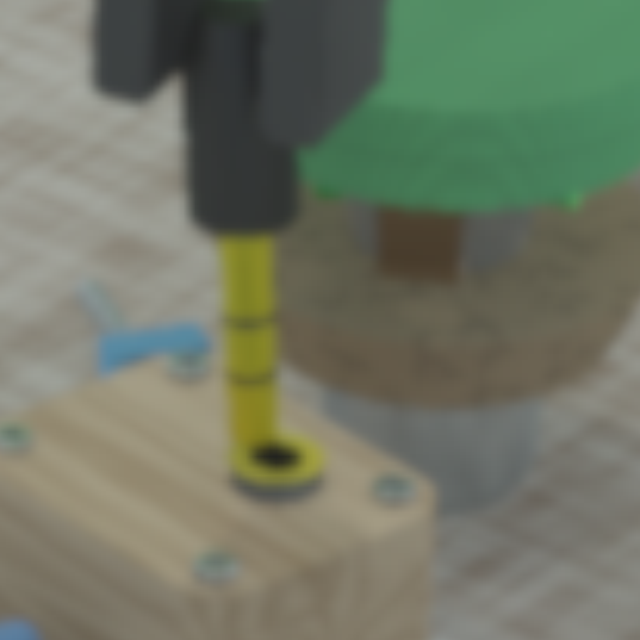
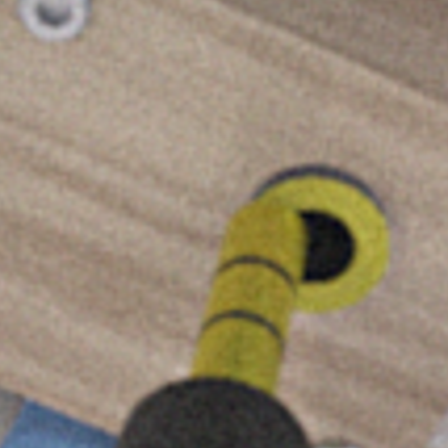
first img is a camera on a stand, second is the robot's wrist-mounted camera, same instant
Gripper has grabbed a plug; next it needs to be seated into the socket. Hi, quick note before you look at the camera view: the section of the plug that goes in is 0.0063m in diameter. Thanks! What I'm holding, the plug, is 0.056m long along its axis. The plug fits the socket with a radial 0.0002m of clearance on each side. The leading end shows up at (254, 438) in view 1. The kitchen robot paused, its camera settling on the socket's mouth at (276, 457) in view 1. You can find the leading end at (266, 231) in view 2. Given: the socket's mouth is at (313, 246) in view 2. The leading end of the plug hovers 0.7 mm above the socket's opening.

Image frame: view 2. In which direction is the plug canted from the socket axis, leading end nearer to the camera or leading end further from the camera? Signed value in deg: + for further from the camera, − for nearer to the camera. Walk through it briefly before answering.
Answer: If it were straight, the plug would be seen about 29° from end-on
It's seen about 31° from end-on
Its rear end leans 31 - 29 = 2° further from the camera, so its leading end points nearer to the camera
Answer: -2
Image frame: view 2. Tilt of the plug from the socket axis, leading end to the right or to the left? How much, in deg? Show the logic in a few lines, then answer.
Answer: Leading end at (266, 231)
20 mm back along its center line: (234, 375)
If it were straight, that would be at (251, 369)
The difference has a component of 16.3 px to the left
At about 14.38 px/mm, that's 16.3 / 14.38 = 1.1 mm
Its rear end leans asin(1.1 / 20) = 3° that way, so its leading end points to the right
Answer: right, 3°
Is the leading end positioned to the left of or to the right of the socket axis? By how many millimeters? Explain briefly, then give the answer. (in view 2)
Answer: Leading end at (266, 231), socket at (313, 246)
Gap along the axis ≈ 0.7 mm
Pushed straight in, it lands at (267, 226)
Its miss has a component of 47.7 px to the left
Scale that way ≈ 13.08 px/mm
Offset = 47.7 / 13.08 = 3.6 mm
Answer: left, 3.6 mm
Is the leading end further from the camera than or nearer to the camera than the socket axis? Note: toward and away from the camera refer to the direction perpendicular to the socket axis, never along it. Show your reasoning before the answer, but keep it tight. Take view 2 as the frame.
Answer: View 2: leading end at (266, 231), socket at (313, 246)
View 1: leading end at (254, 438), socket at (276, 457)
Let g be the gap along the axis, d the offset away from view 2's camera, and s the offset to the right in view 2
s ≈ -3.6 mm
In view 2 it looks -0.9 mm out along the axis: 0.49 g + 0.87 d + 0.02 s = -0.9
In view 1 it looks 2.1 mm out along the axis: 0.86 g - 0.45 d - 0.23 s = 2.1
Solving: g = 0.8 mm, d = -1.4 mm
Answer: nearer
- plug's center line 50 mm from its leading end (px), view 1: (236, 53)
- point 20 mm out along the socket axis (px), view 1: (281, 306)
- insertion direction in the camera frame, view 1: [-0.05, 0.80, 0.59]
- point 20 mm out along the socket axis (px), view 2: (302, 385)
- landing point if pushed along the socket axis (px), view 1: (254, 443)
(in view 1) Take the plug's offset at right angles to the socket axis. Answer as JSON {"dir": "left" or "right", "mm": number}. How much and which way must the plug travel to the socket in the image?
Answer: {"dir": "right", "mm": 2.6}
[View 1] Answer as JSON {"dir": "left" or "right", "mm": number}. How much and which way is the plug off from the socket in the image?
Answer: {"dir": "left", "mm": 2.6}
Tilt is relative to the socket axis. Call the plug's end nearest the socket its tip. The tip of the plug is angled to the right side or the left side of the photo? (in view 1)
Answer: It is angled to the right side.
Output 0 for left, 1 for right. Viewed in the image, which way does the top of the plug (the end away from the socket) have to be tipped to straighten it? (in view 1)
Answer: 1
